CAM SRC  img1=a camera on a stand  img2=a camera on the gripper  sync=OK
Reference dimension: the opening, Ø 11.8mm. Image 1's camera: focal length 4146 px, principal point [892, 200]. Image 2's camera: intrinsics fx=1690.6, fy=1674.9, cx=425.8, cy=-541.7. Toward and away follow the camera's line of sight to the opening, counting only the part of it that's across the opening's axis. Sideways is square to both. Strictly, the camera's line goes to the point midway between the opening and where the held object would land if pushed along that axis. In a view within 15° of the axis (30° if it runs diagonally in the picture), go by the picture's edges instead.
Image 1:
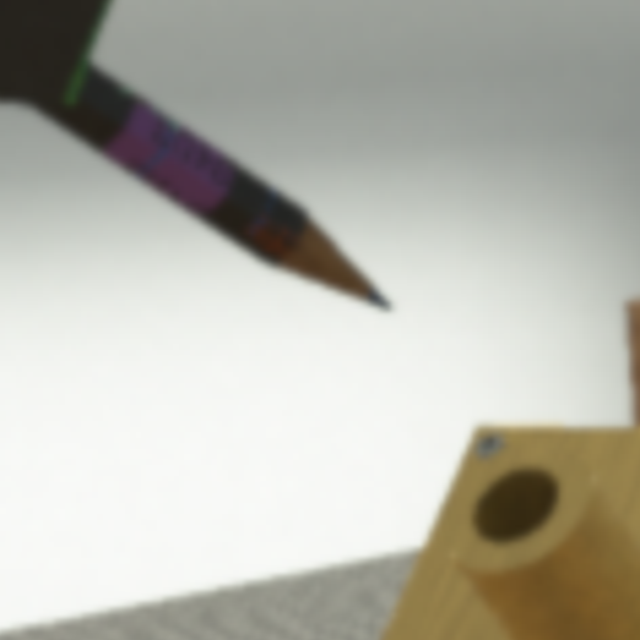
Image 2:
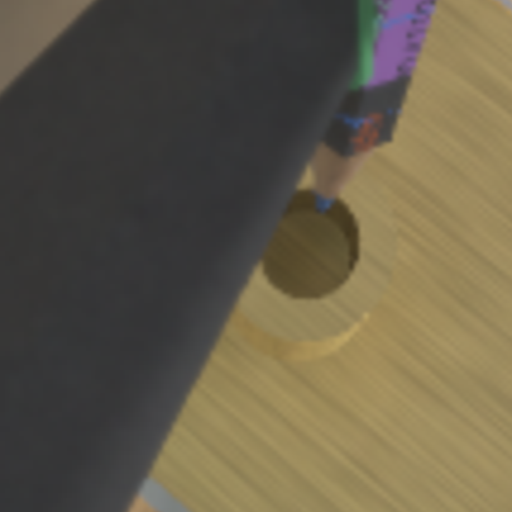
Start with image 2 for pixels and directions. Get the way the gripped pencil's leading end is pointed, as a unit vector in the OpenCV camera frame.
[-0.18, 0.78, 0.60]

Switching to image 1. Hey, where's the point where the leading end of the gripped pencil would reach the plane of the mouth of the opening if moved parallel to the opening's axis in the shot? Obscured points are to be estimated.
[520, 502]

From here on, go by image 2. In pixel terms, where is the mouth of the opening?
[308, 243]

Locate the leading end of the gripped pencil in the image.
[321, 207]

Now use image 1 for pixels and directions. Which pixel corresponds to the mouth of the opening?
[516, 505]

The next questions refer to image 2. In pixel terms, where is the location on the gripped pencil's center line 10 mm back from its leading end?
[337, 152]

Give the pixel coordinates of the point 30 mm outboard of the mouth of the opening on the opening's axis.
[318, 209]

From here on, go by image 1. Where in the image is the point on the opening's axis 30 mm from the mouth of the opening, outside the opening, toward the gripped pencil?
[413, 352]

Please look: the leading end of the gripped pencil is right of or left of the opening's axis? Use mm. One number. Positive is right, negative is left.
0.6

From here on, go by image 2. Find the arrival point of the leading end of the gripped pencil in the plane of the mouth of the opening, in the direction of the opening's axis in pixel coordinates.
[308, 249]

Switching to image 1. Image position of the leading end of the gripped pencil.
[391, 309]

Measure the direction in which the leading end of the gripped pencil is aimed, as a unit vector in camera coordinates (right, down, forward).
[0.67, 0.51, 0.54]

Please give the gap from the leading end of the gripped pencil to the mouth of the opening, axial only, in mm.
37.5
